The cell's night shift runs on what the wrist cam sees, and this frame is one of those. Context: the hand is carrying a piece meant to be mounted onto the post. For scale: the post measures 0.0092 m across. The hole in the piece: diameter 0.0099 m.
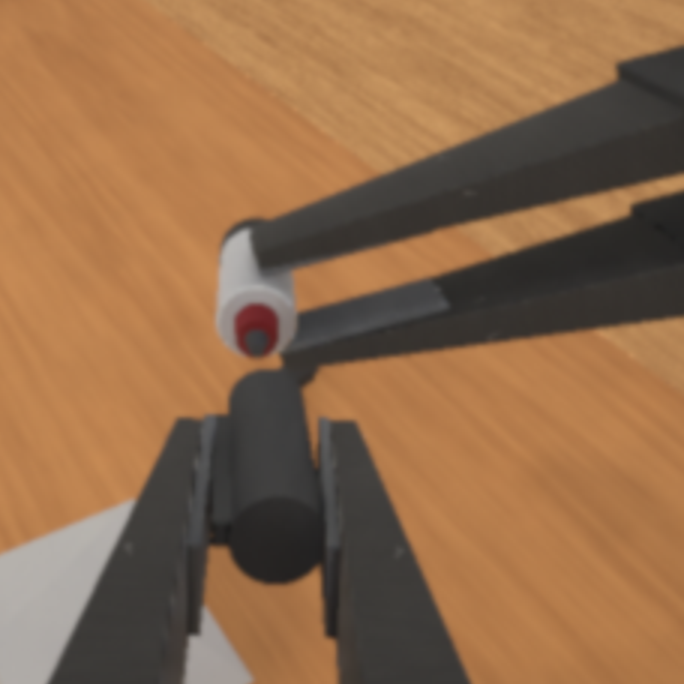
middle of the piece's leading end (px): (265, 403)
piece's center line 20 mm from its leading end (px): (270, 454)
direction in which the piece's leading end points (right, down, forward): [-0.05, -0.27, 0.96]
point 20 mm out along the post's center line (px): (257, 404)
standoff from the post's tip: 17.2 mm
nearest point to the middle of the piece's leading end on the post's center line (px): (257, 396)
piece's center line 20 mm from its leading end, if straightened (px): (267, 466)
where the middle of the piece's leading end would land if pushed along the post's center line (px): (264, 358)

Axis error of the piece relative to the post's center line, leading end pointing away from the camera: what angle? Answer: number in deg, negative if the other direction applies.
6

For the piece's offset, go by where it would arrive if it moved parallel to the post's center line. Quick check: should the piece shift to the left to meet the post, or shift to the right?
It should shift to the left.

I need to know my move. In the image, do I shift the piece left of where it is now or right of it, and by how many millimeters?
Left of it, 1.4 mm

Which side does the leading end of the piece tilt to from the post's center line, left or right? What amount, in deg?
1 degree left
